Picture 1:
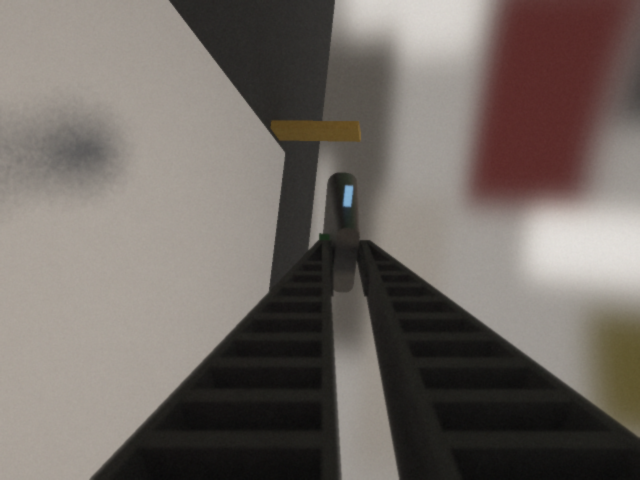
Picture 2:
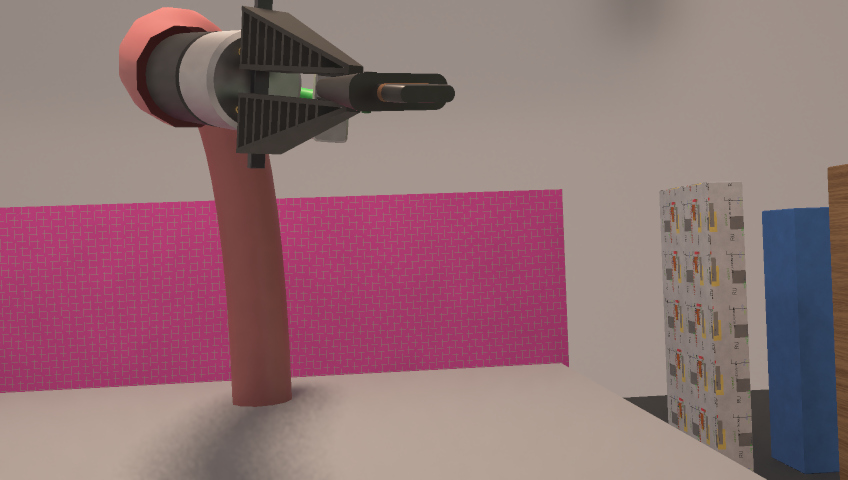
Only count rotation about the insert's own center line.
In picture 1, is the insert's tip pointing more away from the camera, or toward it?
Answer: away
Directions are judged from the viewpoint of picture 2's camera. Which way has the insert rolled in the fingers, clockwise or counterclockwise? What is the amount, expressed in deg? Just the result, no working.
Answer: counterclockwise, 5°
